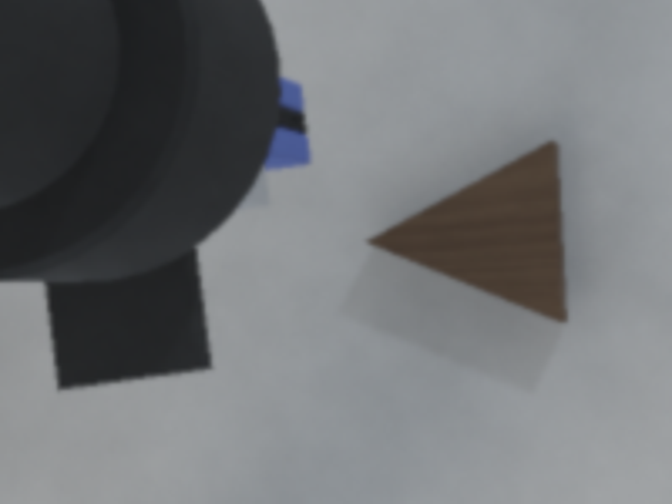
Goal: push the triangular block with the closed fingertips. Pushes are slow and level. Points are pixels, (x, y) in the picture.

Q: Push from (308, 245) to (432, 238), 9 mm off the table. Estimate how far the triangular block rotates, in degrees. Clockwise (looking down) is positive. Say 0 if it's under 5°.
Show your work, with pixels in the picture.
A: In the picture, it goes mostly right.
The center of mass is at (496, 235).
The push's line passes through the center of mass.
Pushing right, through the center of mass, slides it with almost no turn.
Answer: 0
